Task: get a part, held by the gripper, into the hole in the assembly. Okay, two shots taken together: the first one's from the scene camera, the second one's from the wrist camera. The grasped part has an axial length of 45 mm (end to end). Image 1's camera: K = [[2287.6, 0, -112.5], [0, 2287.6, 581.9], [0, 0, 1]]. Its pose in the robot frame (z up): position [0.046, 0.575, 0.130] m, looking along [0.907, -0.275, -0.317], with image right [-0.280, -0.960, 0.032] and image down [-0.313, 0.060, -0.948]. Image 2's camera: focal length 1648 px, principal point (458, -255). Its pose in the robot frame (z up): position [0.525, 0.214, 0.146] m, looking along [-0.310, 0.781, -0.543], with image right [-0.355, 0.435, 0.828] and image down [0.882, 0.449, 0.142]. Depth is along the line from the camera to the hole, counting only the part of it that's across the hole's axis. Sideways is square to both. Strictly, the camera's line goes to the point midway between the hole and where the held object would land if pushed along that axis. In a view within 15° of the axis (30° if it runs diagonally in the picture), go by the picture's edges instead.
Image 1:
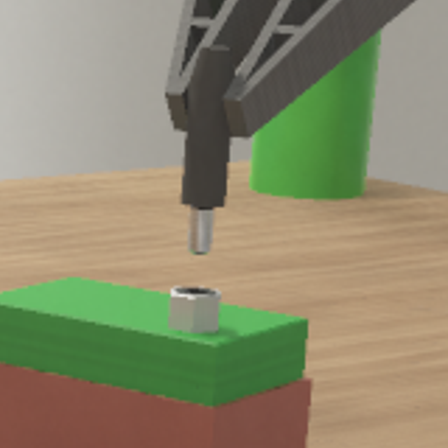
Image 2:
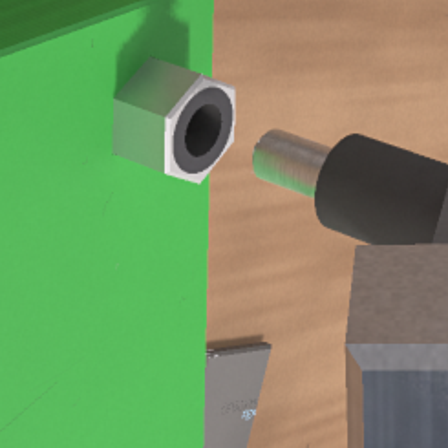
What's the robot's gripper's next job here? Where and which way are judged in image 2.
It's lined up and straight, so push it straight in.
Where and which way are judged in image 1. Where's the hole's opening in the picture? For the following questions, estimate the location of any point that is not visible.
(195, 291)
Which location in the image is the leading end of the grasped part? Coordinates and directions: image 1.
(198, 253)
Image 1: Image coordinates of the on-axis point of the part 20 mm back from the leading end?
(206, 163)
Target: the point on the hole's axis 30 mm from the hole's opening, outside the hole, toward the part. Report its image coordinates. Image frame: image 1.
(206, 157)
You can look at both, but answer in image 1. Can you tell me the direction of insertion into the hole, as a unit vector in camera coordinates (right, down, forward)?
[-0.03, 0.95, 0.32]
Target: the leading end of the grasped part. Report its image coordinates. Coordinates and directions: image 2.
(264, 151)
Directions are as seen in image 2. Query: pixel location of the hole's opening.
(203, 130)
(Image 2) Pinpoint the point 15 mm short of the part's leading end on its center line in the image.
(375, 192)
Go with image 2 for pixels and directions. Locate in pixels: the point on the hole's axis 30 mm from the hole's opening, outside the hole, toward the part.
(426, 210)
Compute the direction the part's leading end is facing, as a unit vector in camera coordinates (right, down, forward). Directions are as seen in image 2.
[-0.82, -0.14, 0.55]
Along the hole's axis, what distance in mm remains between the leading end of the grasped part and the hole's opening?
8.7 mm
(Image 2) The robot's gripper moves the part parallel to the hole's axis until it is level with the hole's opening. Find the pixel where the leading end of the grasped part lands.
(203, 129)
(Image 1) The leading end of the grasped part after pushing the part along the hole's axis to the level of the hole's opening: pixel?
(196, 291)
